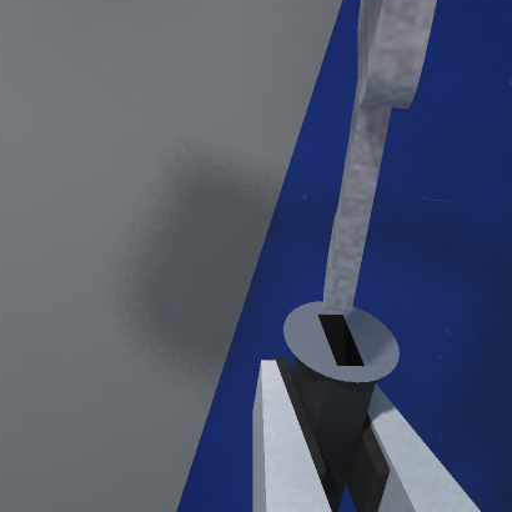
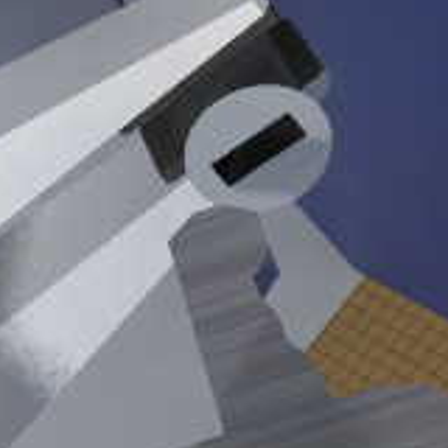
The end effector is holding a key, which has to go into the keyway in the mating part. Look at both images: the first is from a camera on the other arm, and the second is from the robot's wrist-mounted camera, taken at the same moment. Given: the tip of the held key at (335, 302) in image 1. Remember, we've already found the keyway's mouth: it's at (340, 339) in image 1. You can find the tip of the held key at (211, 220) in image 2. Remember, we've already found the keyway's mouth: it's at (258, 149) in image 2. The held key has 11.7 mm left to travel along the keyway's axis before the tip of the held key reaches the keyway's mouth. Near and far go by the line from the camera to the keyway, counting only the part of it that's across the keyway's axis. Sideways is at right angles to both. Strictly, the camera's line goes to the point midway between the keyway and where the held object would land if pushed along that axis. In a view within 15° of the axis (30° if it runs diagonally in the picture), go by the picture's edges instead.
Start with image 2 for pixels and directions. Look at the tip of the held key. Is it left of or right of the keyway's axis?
left
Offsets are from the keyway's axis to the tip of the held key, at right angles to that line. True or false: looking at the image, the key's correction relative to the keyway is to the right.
True
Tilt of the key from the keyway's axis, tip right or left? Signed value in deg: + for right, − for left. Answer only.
+2
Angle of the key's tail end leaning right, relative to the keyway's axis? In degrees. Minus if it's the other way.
-2
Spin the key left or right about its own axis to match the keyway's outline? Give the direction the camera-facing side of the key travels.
left
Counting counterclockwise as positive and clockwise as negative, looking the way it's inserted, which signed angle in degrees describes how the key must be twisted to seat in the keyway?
17°
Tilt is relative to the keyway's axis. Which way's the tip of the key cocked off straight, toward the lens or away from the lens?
Away
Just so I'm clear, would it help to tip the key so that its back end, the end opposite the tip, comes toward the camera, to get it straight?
No
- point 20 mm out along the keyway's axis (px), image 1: (371, 216)
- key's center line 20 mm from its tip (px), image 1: (361, 159)
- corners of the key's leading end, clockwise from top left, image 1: (323, 293), (347, 297), (347, 312), (322, 307)
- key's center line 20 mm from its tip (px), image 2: (256, 350)
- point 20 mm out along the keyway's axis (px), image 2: (315, 267)
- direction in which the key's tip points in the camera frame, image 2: [0.01, -0.43, 0.90]
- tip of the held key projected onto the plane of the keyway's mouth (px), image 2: (184, 154)
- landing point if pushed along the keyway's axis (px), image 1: (318, 372)
